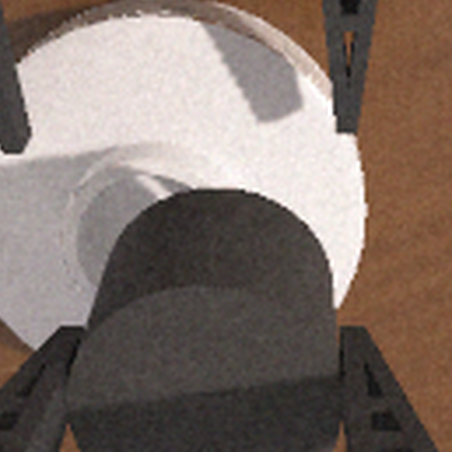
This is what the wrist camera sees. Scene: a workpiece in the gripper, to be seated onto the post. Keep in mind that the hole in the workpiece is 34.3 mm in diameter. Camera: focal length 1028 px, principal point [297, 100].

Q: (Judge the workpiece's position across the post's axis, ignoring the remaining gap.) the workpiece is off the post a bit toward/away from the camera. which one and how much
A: toward, 5 mm
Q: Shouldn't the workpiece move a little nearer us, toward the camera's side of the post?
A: No
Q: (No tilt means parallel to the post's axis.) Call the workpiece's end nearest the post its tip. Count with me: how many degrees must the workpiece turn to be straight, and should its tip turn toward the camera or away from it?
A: 2 degrees, away from the camera.
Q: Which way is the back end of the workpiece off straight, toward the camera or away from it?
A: Away from the camera, by 2°.
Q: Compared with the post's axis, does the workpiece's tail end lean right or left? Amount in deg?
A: Right, 1°
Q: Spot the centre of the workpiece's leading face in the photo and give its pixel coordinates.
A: [219, 290]
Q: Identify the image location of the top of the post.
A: [151, 245]
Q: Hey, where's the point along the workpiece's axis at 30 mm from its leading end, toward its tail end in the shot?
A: [206, 403]
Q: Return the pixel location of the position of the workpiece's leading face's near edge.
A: [244, 189]
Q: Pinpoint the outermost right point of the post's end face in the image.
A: [238, 264]
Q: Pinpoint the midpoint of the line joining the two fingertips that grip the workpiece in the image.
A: [212, 344]
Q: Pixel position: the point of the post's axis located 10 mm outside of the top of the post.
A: [143, 270]
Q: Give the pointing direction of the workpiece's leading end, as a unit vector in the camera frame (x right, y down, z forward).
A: [-0.01, -0.34, 0.94]
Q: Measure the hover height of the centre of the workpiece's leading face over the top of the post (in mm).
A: 20 mm
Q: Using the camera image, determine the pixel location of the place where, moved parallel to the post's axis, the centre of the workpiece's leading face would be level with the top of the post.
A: [227, 237]
